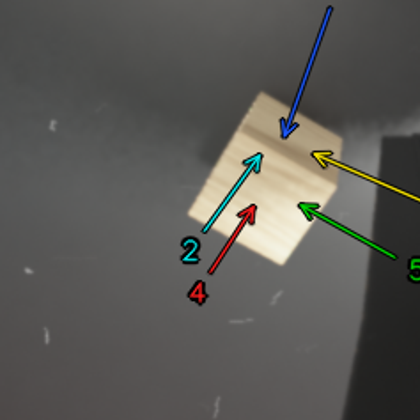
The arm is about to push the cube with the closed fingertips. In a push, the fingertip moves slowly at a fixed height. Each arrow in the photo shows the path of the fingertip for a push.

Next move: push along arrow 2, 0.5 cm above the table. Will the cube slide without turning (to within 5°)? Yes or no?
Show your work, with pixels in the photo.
The push goes from (204, 231) to (259, 155).
In the photo, it goes mostly up.
The center of mass is at (271, 173). Projected to the push's height, it's at (276, 159).
The push's line passes left of the center of mass.
Pushing up, left of the center of mass, turns it clockwise.
Answer: No
